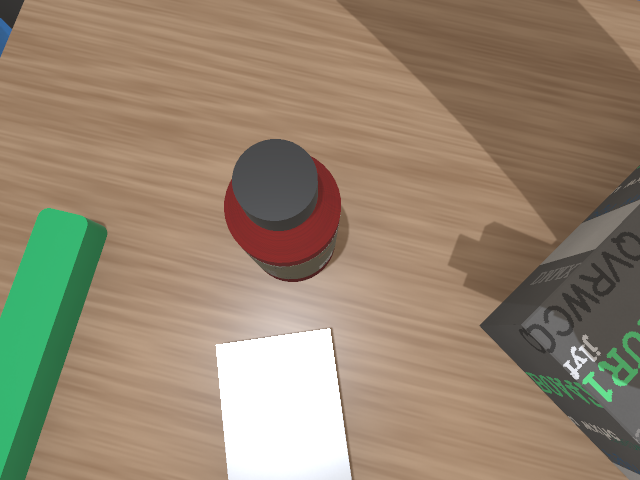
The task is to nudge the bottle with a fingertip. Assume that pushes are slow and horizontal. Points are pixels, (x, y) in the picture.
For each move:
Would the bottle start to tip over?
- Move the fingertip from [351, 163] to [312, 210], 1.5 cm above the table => No.
